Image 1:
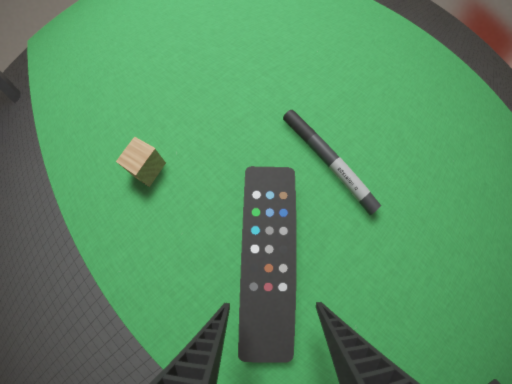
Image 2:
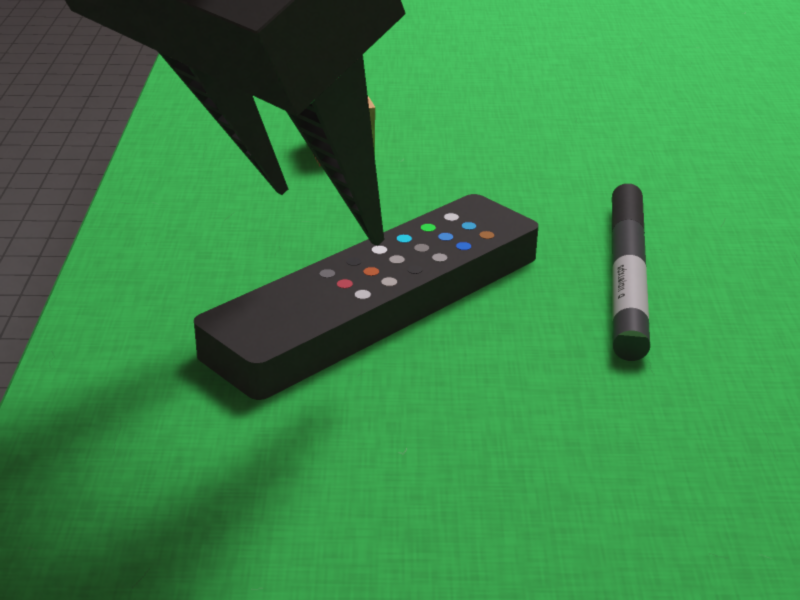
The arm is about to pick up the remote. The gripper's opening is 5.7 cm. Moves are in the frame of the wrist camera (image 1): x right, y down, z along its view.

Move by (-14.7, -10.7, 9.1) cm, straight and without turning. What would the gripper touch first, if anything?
The cube

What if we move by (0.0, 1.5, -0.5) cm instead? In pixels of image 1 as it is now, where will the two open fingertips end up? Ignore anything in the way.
(230, 327) and (315, 326)

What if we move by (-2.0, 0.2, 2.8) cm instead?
(208, 290) and (281, 291)
